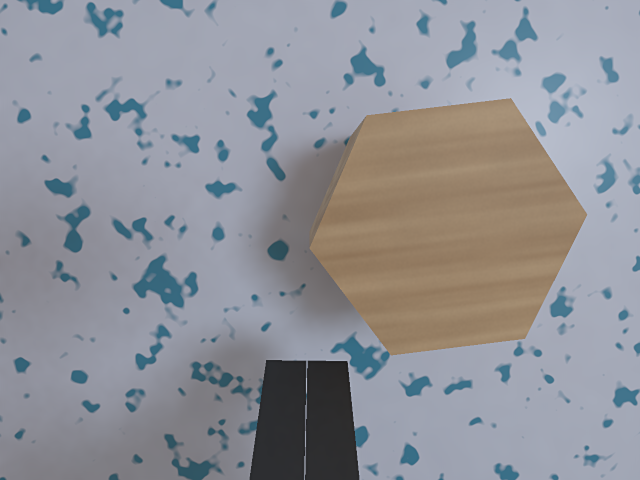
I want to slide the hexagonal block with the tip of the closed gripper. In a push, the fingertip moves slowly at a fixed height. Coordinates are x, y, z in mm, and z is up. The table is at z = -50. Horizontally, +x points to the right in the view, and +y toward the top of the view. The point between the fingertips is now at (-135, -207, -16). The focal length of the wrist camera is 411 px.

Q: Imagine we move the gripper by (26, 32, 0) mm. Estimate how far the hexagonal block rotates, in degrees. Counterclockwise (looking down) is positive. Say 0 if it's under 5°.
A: 0

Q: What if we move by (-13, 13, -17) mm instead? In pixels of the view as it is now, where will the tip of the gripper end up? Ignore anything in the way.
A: (262, 318)

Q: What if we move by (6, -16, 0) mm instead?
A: (328, 443)
